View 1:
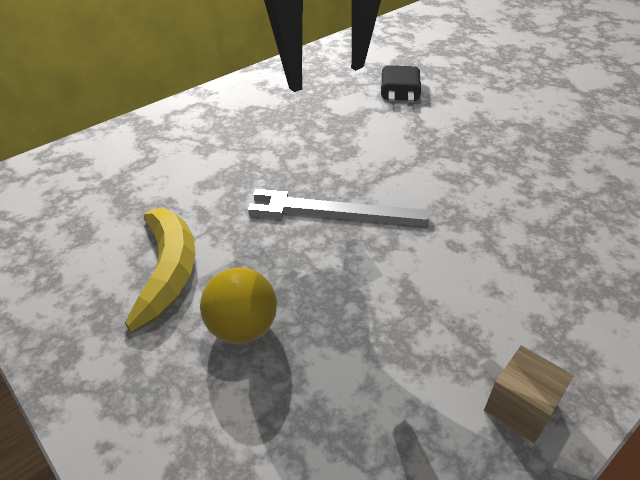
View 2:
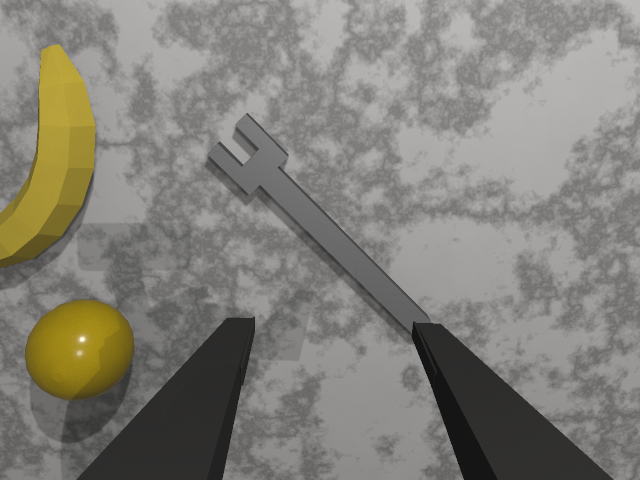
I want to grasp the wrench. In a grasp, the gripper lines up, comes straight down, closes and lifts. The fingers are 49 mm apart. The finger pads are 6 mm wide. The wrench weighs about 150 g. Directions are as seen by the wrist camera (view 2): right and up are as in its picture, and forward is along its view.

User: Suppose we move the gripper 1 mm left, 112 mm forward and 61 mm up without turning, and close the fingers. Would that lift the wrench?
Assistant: No

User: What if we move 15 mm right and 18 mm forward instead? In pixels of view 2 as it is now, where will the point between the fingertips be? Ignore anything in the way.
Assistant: (374, 317)

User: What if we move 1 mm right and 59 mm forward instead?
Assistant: (331, 302)
